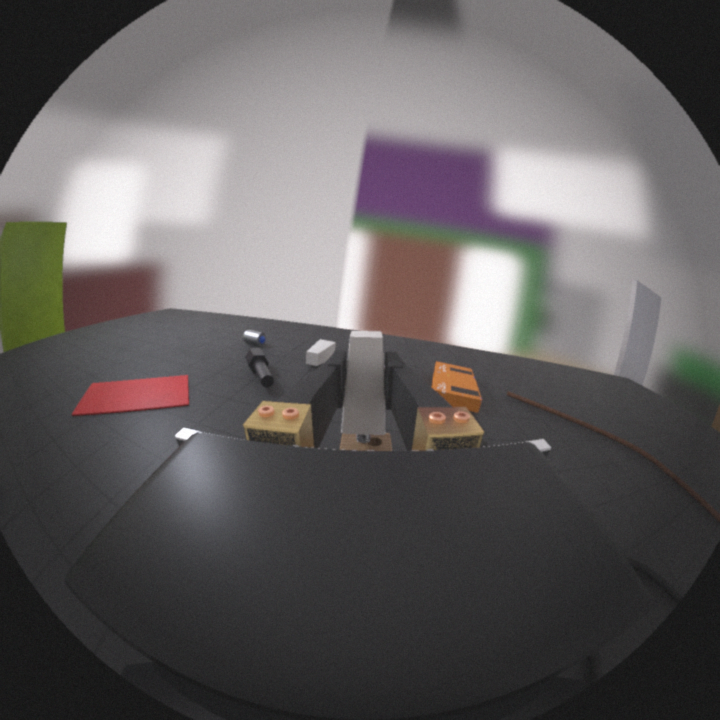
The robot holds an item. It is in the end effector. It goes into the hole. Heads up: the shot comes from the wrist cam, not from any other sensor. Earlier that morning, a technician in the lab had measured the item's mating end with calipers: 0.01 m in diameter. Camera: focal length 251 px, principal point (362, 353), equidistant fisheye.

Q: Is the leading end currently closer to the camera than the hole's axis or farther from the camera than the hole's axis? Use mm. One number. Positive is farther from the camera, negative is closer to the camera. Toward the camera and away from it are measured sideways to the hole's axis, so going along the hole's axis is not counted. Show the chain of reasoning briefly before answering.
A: Leading end at (363, 439), hole at (374, 441)
Gap along the axis ≈ 0.2 mm
Pushed straight in, it lands at (363, 439)
Its miss has a component of 1.4 px farther from the camera
Scale that way ≈ 0.82 px/mm
Offset = 1.4 / 0.82 = 1.7 mm
=> 1.7
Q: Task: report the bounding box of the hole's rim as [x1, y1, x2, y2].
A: [366, 437, 382, 446]
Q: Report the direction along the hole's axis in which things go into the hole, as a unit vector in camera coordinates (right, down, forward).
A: [-0.02, 0.96, 0.26]
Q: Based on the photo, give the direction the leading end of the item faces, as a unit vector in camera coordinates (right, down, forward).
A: [-0.02, 0.96, 0.26]
